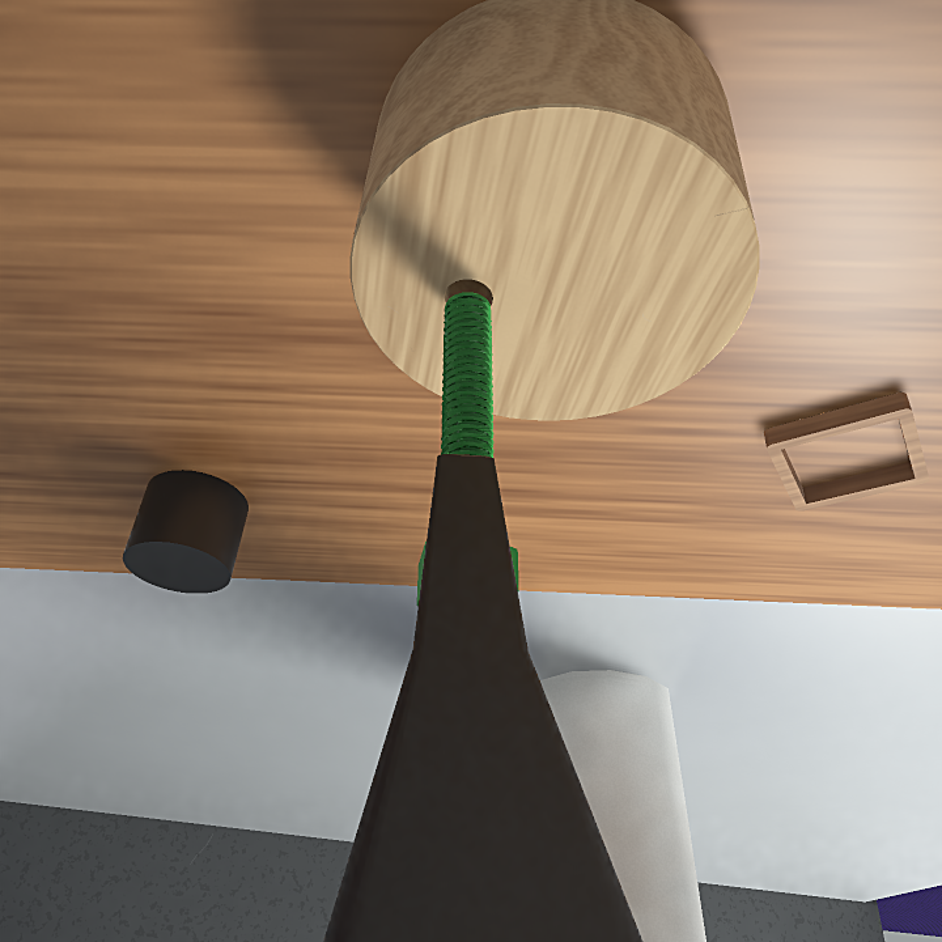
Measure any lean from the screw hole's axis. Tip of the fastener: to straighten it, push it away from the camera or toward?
Away
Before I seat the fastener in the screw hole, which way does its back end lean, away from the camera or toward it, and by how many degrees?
Away from the camera, by 3 degrees.
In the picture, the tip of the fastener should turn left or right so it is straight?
right
